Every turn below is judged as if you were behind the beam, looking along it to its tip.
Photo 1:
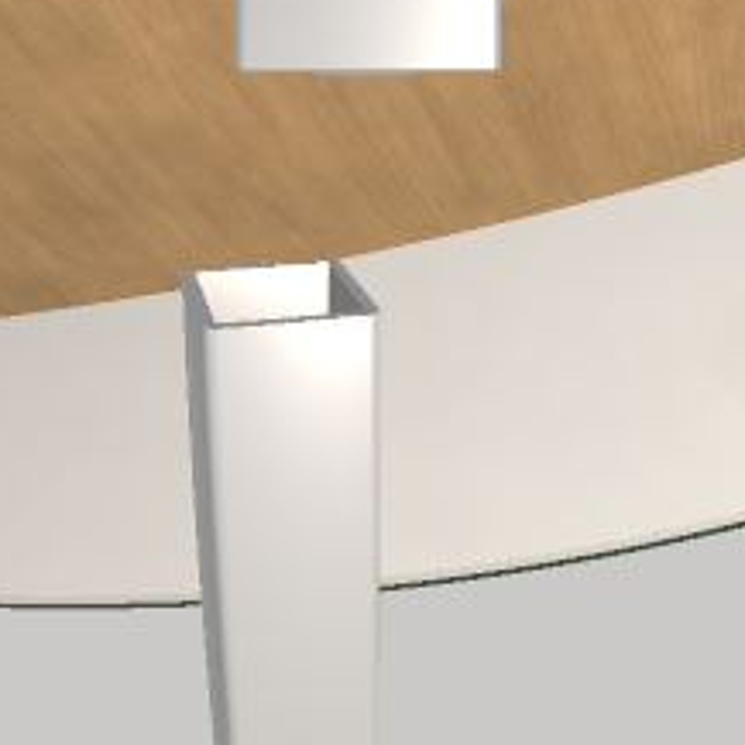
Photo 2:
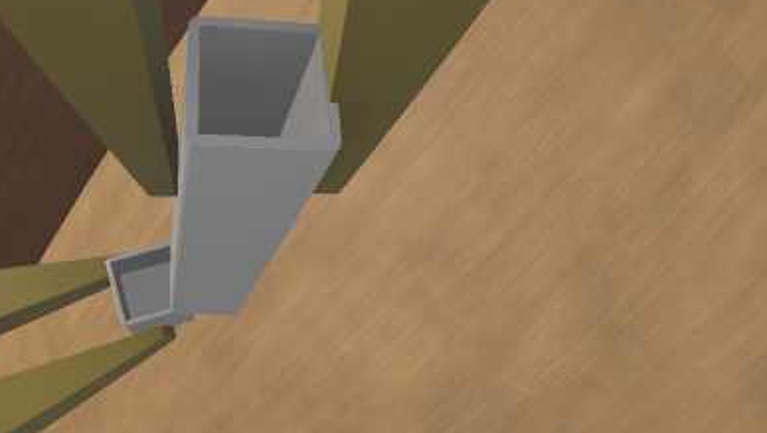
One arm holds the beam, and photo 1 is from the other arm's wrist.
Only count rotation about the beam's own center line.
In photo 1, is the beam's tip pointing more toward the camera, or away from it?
toward
